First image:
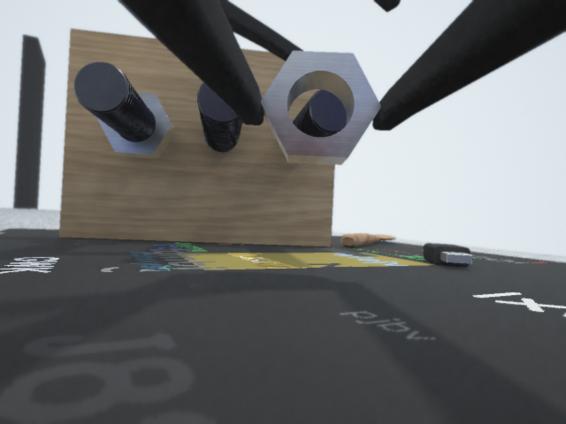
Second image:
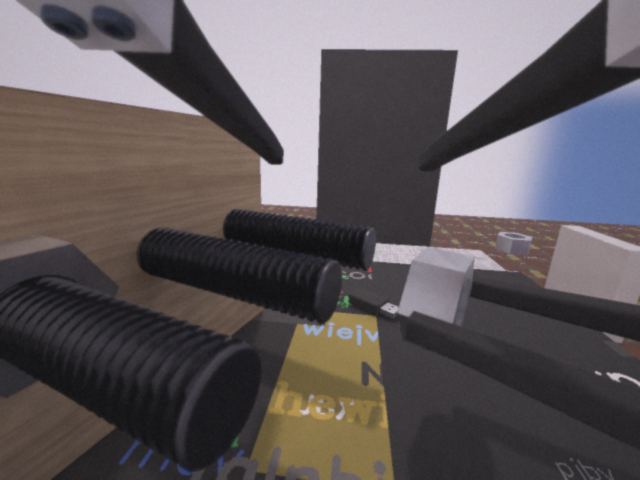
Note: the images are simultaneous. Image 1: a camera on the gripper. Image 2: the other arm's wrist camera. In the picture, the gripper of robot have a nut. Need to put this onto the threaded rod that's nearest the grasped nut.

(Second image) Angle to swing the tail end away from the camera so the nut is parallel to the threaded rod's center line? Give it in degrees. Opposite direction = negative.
+10

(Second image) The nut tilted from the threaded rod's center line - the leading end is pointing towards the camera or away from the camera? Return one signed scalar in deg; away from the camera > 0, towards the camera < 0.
+10

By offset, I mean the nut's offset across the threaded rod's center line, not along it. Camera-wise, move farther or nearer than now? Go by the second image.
Farther

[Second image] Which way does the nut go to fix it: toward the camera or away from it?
Away from the camera, 8.3 mm.

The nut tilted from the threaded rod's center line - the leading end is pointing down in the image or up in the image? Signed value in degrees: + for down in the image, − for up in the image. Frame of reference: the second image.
-4

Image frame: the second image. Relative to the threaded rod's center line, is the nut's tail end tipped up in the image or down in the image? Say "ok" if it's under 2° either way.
down
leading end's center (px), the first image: [317, 118]
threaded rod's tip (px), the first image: [332, 109]
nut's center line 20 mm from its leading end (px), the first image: [320, 104]
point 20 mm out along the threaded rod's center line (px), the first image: [345, 97]
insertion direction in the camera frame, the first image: [-0.16, 0.00, 0.99]
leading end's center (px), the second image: [414, 292]
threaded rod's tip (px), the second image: [370, 249]
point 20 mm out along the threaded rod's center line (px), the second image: [410, 256]
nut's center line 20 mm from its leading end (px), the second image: [461, 306]
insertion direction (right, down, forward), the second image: [-0.91, -0.14, 0.38]
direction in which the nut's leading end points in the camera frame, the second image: [-0.82, -0.18, 0.54]
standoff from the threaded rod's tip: 25.5 mm
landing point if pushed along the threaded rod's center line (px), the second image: [361, 280]
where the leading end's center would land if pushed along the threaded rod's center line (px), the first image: [304, 131]

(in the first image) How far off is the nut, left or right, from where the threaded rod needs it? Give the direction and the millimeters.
14.4 mm left

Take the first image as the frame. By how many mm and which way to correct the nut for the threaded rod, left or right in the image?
14.4 mm right
